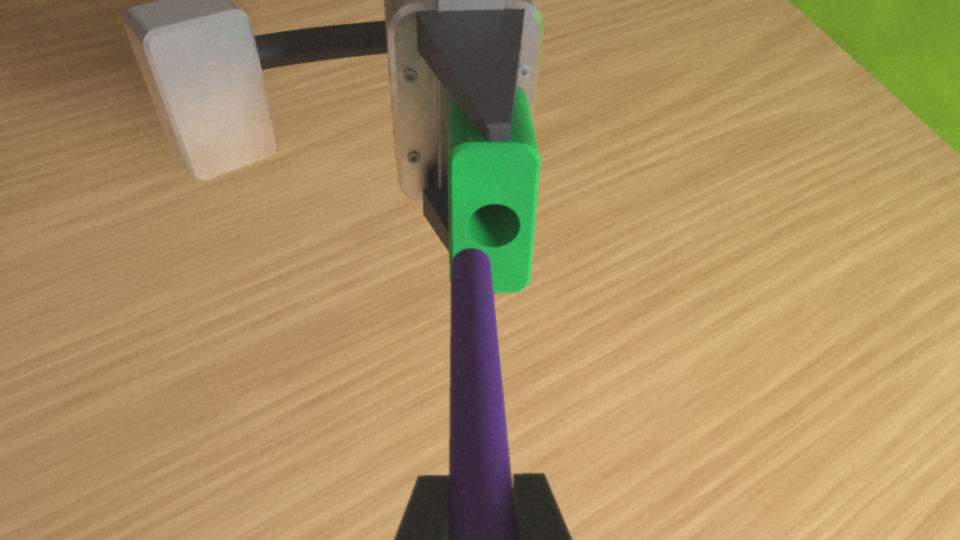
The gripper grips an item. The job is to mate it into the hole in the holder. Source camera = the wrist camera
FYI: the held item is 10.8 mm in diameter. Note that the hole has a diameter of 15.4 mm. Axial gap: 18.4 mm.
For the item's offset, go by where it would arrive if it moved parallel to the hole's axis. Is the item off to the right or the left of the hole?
It's off to the left.
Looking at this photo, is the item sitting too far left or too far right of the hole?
It's sitting too far left.
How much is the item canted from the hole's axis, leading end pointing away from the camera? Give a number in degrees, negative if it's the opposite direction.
7
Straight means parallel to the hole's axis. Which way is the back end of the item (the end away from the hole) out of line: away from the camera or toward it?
Toward it
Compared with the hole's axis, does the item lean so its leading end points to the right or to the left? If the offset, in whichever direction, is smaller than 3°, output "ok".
ok
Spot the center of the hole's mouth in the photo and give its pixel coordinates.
(494, 226)
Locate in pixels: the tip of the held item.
(470, 265)
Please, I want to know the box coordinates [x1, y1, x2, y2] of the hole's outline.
[468, 203, 520, 247]
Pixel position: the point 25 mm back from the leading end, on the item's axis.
(473, 318)
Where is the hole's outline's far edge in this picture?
(494, 247)
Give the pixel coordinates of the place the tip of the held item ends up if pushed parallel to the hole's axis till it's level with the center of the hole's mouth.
(470, 227)
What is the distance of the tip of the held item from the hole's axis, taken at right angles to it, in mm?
7.1
